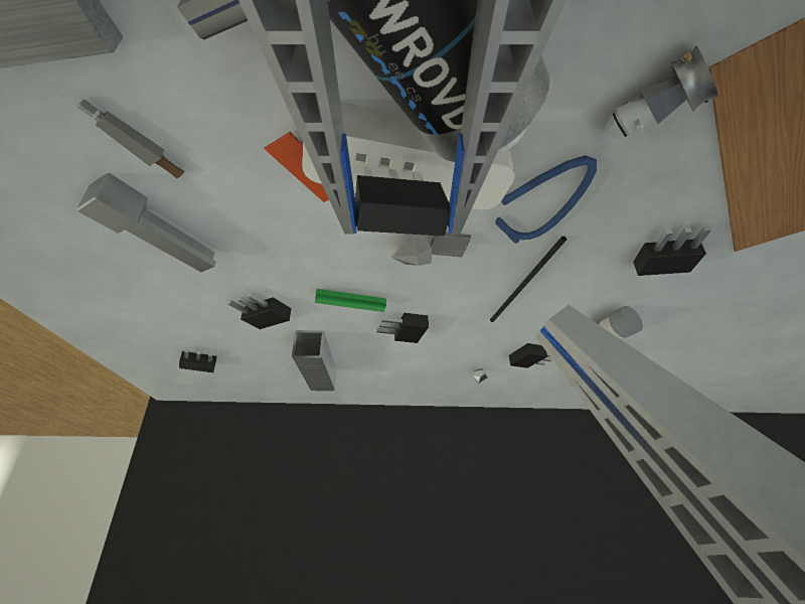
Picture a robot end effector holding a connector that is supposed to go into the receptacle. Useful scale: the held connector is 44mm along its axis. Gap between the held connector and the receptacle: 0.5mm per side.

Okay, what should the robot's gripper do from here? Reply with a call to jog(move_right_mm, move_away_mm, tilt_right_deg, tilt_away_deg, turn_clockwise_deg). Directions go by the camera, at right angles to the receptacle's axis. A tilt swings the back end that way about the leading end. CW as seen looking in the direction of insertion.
jog(-3.2, 0.8, -7, 18, 3)
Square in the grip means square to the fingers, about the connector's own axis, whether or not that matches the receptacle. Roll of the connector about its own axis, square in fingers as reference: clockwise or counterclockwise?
Clockwise
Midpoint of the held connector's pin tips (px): (392, 172)
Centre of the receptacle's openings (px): (385, 163)
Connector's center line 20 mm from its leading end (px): (397, 192)
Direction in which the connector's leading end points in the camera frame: [-0.14, -0.67, 0.73]
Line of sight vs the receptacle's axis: 41.5 degrees
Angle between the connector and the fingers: 72.5 degrees
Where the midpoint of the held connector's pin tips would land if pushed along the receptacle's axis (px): (392, 162)
